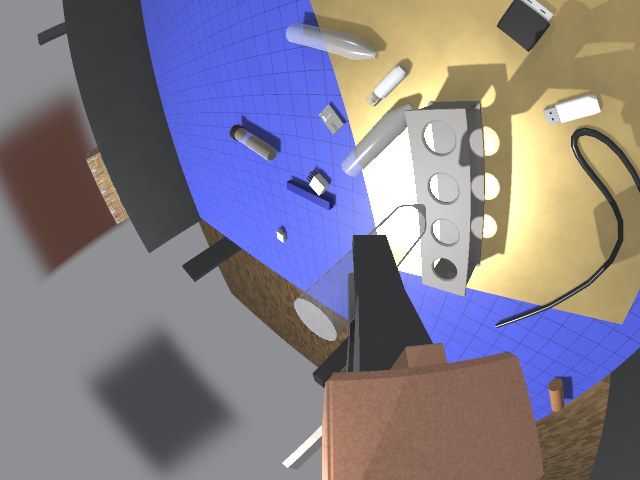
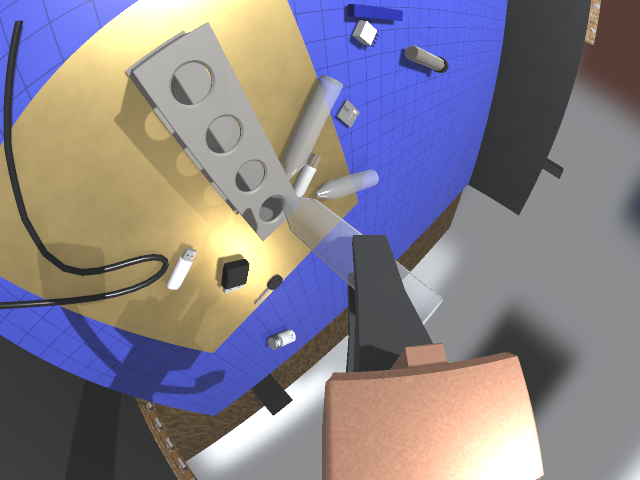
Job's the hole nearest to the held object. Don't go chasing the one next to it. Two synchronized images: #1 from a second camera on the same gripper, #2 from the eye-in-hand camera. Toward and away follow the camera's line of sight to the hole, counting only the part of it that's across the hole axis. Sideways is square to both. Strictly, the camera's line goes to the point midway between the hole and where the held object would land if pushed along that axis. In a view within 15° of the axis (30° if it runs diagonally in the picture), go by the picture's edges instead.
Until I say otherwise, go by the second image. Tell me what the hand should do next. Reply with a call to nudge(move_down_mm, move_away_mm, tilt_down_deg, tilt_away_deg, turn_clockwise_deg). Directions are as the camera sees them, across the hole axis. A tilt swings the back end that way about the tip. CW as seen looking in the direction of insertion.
nudge(1.6, -2.1, -2, 0, 0)

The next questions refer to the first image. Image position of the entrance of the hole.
(443, 189)

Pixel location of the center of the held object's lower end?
(421, 207)

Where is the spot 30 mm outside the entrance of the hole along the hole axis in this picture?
(429, 204)

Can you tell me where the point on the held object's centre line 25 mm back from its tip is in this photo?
(407, 224)

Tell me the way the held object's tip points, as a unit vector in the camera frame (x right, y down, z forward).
[0.65, -0.51, 0.57]

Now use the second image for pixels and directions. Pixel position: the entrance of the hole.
(251, 177)

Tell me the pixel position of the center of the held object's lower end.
(284, 199)

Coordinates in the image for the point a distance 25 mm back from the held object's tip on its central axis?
(308, 218)

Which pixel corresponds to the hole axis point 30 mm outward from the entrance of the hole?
(273, 194)

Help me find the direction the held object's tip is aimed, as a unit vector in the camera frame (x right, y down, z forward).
[-0.65, -0.56, 0.51]

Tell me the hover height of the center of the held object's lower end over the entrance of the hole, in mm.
39.2

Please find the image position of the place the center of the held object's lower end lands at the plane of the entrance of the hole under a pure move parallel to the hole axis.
(254, 177)

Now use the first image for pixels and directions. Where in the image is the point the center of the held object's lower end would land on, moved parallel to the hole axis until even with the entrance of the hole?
(440, 186)

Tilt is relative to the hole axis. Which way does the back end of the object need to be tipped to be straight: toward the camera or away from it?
The back end needs to be tipped away from the camera.

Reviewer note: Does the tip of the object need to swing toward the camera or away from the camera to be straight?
The tip needs to swing 2° toward the camera.
